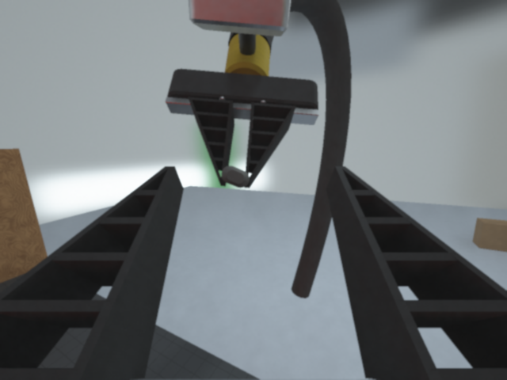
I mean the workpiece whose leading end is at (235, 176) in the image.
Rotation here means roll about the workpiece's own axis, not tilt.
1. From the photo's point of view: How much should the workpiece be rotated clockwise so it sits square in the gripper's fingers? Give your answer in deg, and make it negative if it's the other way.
-18

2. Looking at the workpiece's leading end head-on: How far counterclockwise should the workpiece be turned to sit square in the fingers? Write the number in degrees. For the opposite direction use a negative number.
18

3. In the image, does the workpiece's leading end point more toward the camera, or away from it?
toward

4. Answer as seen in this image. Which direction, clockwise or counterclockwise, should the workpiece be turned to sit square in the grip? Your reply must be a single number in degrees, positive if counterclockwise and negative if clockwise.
18
